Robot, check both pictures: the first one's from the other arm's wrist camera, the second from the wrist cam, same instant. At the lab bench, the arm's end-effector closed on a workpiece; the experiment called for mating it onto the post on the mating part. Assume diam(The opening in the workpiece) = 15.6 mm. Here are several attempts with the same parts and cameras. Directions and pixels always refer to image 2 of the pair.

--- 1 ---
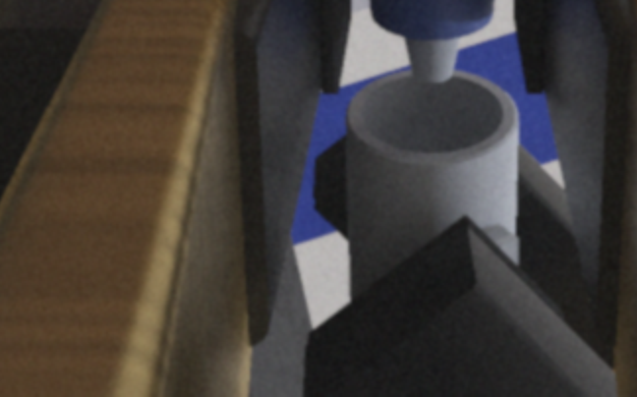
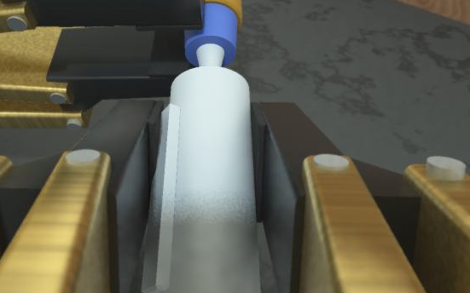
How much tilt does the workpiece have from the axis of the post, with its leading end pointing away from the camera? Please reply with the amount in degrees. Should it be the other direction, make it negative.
0.0
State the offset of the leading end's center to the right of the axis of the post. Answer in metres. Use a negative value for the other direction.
0.0000
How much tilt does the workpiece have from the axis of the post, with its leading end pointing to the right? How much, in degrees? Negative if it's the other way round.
0.0
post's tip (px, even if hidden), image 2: (210, 75)
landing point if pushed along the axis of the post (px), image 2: (210, 75)
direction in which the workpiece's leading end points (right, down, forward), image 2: [0.03, -0.79, 0.61]
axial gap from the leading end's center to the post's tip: 0.0047 m

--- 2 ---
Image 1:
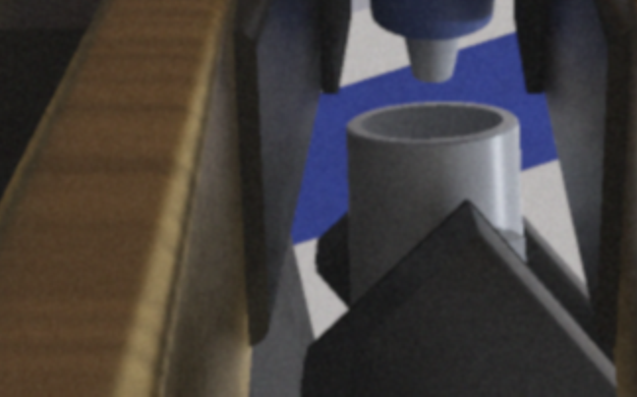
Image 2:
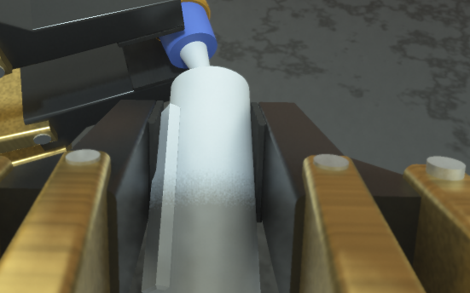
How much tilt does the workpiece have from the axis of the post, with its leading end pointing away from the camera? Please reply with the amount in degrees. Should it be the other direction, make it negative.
5.6
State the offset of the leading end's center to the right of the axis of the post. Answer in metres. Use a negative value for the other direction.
0.0000
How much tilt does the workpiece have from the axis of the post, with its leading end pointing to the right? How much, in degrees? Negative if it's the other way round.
18.5
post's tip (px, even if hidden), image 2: (202, 72)
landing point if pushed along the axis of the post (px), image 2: (202, 72)
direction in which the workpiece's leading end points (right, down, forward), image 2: [0.03, -0.79, 0.61]
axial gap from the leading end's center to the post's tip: 0.0059 m

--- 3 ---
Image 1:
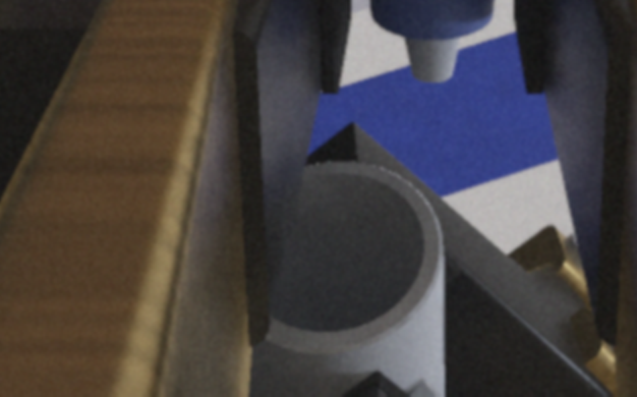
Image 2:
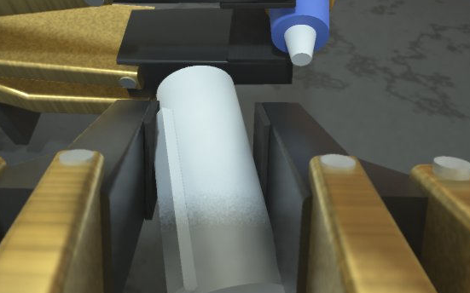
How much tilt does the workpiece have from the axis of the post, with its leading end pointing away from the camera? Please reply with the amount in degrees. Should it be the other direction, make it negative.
1.8
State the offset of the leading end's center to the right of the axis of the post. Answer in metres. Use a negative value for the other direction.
-0.0239
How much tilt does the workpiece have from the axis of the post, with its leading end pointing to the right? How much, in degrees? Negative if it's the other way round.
-14.4
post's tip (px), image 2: (301, 59)
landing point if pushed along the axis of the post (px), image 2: (196, 83)
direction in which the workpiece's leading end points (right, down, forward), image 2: [-0.15, -0.76, 0.64]
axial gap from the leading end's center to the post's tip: 0.0024 m
